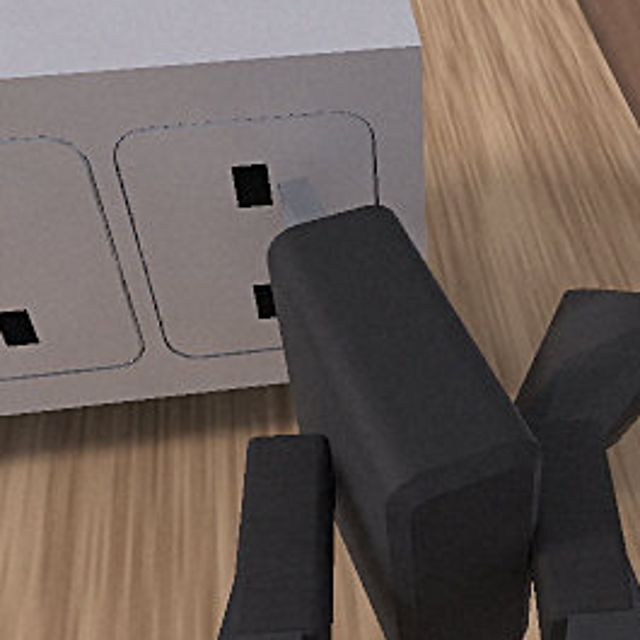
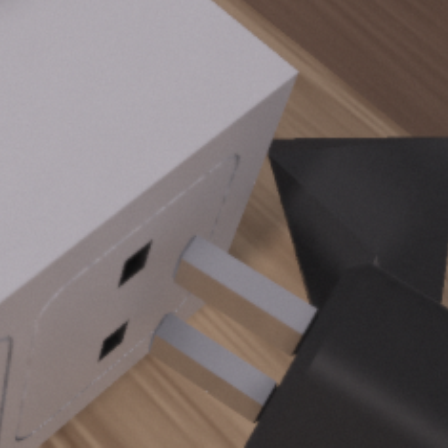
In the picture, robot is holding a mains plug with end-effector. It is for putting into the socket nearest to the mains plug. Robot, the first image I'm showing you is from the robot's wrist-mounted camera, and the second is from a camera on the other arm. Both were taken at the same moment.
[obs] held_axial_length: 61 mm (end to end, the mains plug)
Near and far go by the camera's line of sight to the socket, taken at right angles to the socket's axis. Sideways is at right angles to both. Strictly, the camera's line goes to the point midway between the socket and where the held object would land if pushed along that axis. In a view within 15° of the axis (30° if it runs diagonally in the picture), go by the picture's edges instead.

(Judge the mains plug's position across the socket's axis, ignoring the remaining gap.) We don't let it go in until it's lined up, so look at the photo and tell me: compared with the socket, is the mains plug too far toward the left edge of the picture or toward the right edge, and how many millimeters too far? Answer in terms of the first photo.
Toward the right edge, 5.7 mm
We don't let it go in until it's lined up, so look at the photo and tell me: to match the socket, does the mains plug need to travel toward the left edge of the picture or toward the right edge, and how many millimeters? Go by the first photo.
Toward the left edge, 5.7 mm
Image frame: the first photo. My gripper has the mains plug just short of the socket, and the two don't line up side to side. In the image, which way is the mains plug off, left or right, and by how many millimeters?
Right, 5.7 mm
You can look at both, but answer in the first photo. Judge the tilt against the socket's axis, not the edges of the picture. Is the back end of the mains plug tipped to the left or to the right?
right
